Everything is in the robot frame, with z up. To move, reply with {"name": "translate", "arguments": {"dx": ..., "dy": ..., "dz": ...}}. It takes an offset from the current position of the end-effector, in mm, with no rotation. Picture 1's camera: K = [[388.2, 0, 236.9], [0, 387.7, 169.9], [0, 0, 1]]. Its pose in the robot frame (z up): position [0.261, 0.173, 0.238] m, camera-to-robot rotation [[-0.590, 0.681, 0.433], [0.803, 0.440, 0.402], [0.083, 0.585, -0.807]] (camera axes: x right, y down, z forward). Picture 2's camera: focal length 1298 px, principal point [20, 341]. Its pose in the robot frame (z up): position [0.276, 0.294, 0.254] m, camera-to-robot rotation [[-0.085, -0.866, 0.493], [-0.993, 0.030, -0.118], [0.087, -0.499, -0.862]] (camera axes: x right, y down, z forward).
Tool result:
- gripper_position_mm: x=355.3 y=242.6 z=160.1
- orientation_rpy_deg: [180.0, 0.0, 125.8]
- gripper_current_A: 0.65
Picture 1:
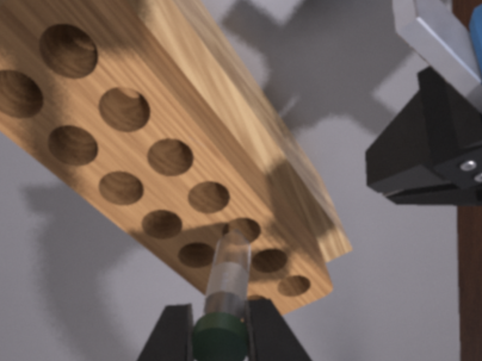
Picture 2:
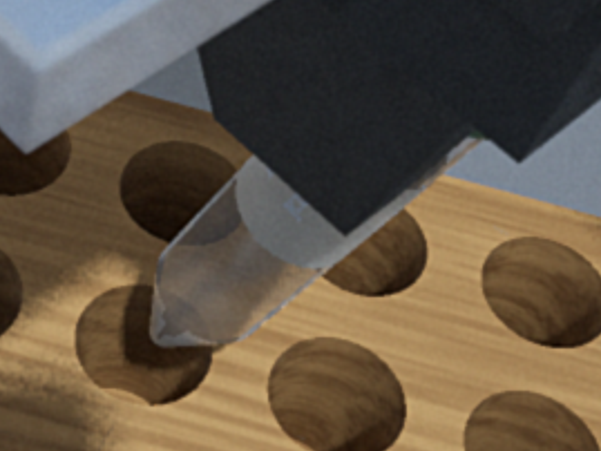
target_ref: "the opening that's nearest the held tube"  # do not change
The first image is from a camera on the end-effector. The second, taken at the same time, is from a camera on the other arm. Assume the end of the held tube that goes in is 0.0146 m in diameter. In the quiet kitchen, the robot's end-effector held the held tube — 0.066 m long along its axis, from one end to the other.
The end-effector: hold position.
{"name": "translate", "arguments": {"dx": 0.0, "dy": 0.0, "dz": 0.0}}
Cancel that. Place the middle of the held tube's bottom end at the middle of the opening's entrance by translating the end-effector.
{"name": "translate", "arguments": {"dx": -0.9, "dy": 2.5, "dz": -0.6}}
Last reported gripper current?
0.65 A
